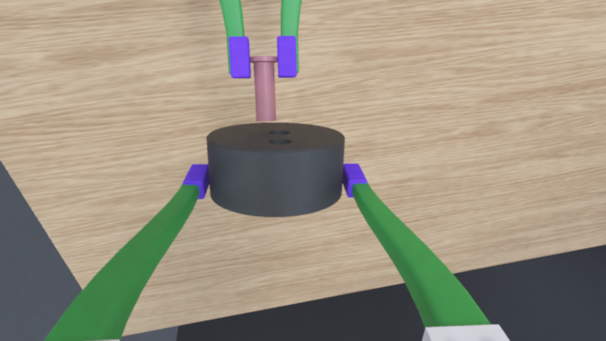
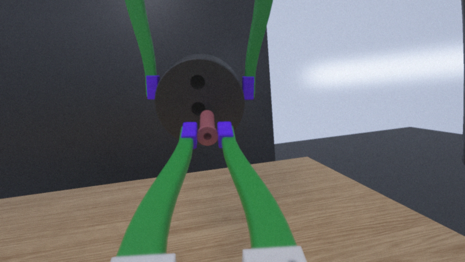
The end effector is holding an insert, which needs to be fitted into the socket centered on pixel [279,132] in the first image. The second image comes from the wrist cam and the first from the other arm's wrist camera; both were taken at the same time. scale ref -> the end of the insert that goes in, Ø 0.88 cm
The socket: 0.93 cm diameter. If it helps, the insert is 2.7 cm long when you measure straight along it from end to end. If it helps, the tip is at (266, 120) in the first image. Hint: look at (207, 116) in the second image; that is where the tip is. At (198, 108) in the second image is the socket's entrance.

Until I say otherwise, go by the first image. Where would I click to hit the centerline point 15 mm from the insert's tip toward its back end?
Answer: (264, 85)
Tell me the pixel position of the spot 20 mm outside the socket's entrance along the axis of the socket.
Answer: (279, 85)
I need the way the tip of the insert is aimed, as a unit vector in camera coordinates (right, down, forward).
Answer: [0.02, 0.98, 0.21]
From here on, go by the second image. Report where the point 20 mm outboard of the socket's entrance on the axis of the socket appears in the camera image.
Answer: (196, 119)
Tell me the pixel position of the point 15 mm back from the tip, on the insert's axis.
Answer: (207, 126)
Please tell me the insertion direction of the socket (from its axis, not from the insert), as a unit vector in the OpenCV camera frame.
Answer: [-0.06, -0.37, 0.93]
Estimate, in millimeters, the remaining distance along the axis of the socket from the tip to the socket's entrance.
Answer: 4.5 mm
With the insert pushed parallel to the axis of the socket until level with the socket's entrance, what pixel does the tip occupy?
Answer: (207, 114)
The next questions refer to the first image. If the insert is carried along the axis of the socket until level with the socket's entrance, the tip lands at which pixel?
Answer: (266, 130)
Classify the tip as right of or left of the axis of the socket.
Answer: left
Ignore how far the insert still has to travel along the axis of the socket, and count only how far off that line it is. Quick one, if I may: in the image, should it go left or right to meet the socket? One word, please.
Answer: right
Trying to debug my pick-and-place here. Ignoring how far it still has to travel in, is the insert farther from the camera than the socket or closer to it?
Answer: Farther
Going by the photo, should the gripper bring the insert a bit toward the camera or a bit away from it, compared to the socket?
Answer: A bit toward the camera, 3.7 mm.
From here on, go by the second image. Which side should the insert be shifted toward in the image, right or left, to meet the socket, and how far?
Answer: Left, 6.3 mm
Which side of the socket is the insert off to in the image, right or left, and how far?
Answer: Right, 6.3 mm
